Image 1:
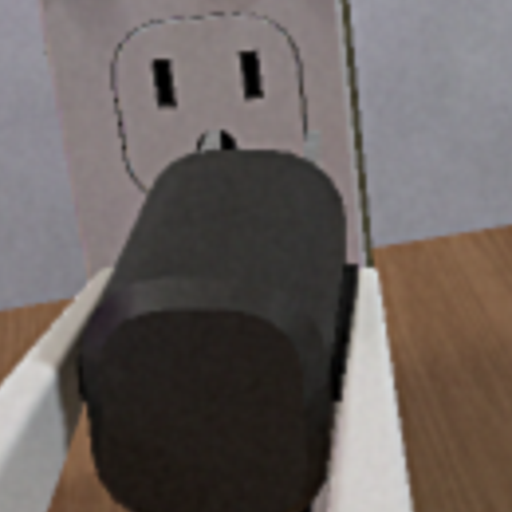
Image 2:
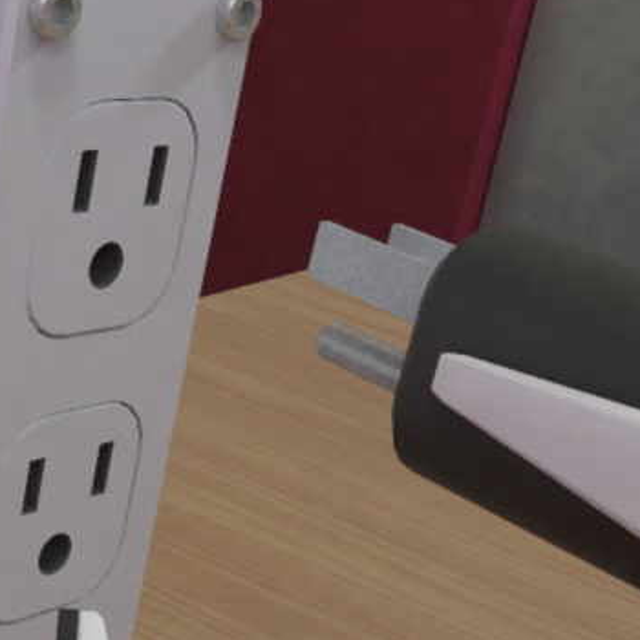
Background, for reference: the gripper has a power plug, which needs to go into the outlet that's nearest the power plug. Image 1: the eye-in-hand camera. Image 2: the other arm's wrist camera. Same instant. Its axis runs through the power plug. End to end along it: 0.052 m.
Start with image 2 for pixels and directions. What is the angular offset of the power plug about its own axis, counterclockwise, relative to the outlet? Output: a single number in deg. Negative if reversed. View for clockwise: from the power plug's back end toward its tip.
-3.8

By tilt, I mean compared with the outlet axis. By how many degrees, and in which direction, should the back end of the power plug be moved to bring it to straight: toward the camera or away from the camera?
6.2°, away from the camera

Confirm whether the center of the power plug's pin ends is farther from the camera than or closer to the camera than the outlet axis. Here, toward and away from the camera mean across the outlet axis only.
farther

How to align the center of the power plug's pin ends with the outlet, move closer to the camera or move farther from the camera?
closer

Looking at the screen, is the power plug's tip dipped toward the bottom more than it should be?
No

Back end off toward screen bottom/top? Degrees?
Toward screen bottom, 1.7°
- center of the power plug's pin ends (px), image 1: [267, 188]
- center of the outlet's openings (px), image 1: [212, 112]
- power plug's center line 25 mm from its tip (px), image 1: [242, 281]
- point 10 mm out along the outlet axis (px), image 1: [209, 137]
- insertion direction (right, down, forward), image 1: [-0.11, -0.37, 0.92]
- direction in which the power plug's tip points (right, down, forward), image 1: [0.00, -0.37, 0.93]
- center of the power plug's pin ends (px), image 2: [341, 290]
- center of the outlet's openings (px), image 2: [114, 219]
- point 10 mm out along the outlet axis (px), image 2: [175, 244]
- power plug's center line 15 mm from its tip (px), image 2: [440, 335]
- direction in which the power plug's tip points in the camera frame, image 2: [-0.64, -0.37, 0.67]
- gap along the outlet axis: 28.7 mm
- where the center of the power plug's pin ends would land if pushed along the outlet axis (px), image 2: [158, 216]
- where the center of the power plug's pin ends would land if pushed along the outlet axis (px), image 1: [267, 108]

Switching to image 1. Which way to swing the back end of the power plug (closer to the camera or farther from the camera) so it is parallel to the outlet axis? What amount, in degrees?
0.7° closer

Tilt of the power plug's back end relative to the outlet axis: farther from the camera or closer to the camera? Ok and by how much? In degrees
0.7° farther
